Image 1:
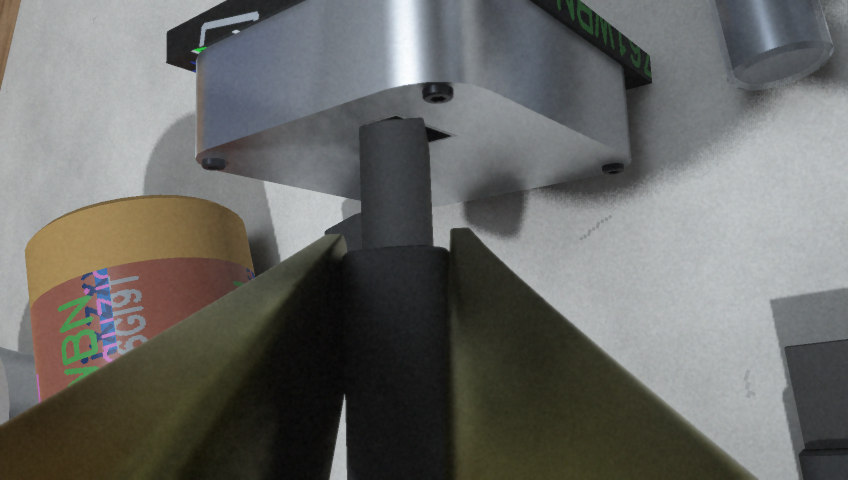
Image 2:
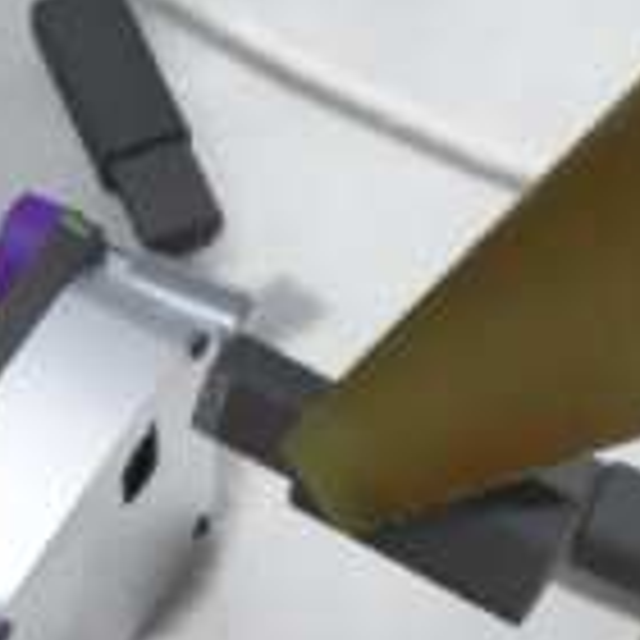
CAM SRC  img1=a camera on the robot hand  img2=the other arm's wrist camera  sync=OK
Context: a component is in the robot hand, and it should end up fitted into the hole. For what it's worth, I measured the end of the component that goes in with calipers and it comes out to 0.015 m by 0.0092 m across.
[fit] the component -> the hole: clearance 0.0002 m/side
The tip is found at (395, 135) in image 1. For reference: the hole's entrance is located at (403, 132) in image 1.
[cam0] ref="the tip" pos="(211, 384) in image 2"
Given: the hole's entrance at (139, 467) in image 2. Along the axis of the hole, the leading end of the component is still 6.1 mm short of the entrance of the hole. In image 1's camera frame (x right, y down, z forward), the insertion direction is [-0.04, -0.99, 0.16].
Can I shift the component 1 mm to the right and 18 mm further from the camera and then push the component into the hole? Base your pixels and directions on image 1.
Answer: Not yet. Roll the component 35 deg anticlockwise, as seen from its rear end. Then make that move, and slide it straight in.
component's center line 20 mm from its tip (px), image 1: (400, 271)
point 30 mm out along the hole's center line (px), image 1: (410, 307)
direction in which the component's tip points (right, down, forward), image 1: [-0.04, -0.99, 0.16]
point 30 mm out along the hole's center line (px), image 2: (314, 563)
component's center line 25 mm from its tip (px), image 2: (363, 465)
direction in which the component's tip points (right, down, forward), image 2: [-0.86, -0.48, 0.18]
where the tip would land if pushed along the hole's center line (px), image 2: (175, 365)
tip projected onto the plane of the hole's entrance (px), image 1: (394, 95)
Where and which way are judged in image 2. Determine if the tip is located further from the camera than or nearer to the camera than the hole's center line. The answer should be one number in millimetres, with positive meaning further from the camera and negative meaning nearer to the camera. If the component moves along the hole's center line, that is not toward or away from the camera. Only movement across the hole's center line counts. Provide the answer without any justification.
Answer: -9
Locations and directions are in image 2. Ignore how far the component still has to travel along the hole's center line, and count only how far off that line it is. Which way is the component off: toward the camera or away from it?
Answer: Toward the camera, 9 mm.
